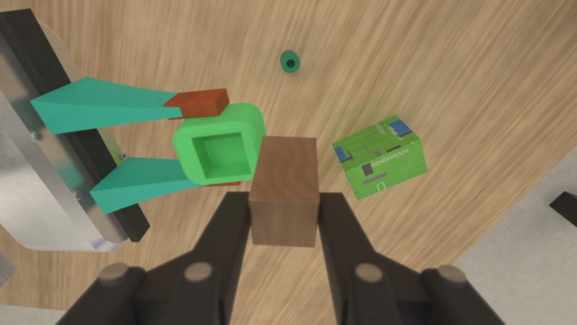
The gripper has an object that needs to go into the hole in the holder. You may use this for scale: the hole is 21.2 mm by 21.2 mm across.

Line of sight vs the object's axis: 35°
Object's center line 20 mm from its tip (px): (286, 191)
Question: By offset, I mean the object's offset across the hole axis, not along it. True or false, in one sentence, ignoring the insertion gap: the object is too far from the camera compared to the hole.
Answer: False, it is not too far from the camera.
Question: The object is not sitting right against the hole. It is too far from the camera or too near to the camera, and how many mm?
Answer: Too near to the camera, by 11.3 mm.
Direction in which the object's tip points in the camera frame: [0.05, -0.59, 0.81]
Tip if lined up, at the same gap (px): (218, 166)
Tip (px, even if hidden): (289, 157)
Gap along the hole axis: 7.5 mm
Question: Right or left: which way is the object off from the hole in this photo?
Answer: It's off to the right.
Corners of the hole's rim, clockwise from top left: (190, 137), (240, 131), (251, 174), (205, 179)
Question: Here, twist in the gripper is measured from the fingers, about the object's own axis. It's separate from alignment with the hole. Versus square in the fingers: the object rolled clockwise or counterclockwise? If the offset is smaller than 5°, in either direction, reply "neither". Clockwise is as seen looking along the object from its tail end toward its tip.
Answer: neither
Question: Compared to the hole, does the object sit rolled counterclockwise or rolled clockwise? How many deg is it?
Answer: 9° clockwise
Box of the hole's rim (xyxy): [190, 131, 251, 179]
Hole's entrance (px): (222, 156)
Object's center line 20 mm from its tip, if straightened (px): (288, 188)
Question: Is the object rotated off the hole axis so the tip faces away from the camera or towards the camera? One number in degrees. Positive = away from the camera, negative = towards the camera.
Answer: -4
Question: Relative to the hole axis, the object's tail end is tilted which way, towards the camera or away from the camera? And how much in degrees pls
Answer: 4° away
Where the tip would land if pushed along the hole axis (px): (289, 148)
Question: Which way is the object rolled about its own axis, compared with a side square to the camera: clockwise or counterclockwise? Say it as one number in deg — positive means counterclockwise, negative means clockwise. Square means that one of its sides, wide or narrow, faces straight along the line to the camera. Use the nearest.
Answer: 3
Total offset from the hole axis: 29.2 mm
